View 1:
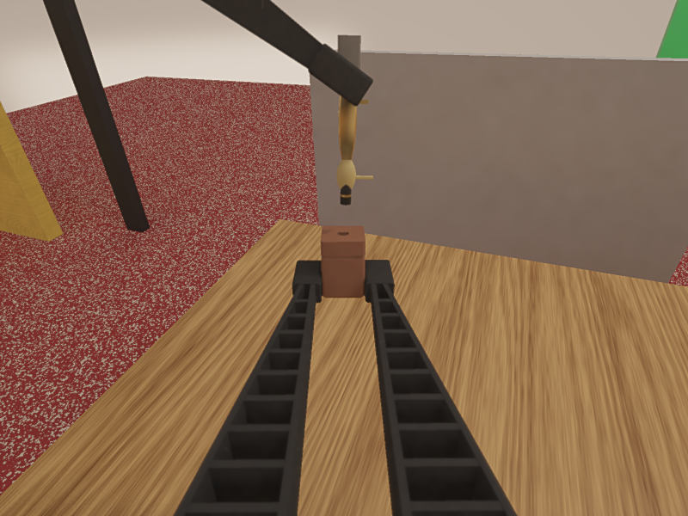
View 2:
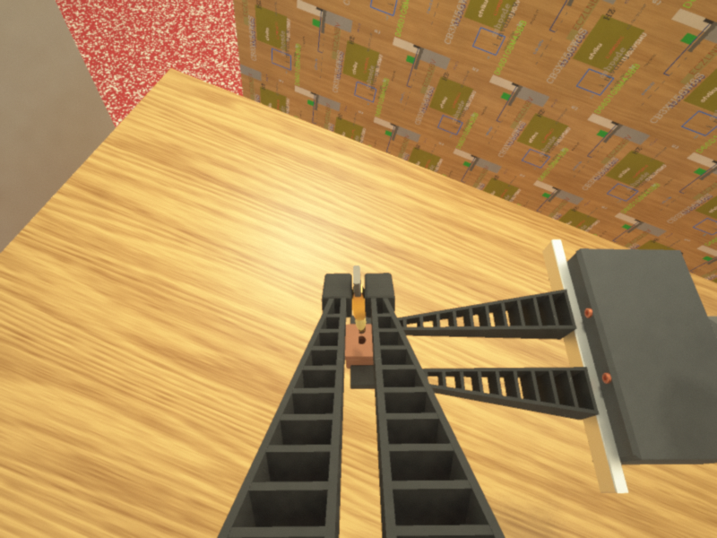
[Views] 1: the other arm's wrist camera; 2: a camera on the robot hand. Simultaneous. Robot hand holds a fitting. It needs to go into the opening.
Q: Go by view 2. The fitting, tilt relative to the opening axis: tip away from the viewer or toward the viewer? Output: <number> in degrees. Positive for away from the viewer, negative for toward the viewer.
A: -1
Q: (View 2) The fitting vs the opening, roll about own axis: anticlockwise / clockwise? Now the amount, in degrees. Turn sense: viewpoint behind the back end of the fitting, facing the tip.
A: Unclear from this view: probably between 7° clockwise and 22° anticlockwise. A closer look or another angle would help.
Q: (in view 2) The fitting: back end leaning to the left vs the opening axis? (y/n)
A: Yes
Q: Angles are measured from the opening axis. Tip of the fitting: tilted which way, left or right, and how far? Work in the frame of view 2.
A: 2° to the right
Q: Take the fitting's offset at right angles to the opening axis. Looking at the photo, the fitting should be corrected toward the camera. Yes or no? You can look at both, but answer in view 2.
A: Yes
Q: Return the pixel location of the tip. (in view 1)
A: (345, 203)
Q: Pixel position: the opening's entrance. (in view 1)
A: (342, 233)
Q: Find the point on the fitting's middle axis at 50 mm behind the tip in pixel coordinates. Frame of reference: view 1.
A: (349, 49)
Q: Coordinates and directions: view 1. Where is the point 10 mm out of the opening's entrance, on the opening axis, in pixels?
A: (342, 207)
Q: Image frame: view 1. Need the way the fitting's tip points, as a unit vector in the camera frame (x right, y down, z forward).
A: [-0.02, 0.92, 0.39]
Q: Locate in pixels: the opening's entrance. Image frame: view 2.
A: (361, 340)
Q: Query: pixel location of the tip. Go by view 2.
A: (361, 330)
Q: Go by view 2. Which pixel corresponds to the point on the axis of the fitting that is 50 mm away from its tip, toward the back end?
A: (357, 279)
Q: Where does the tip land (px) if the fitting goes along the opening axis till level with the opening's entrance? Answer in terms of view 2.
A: (361, 338)
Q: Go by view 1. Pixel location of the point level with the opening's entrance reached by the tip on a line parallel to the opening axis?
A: (345, 233)
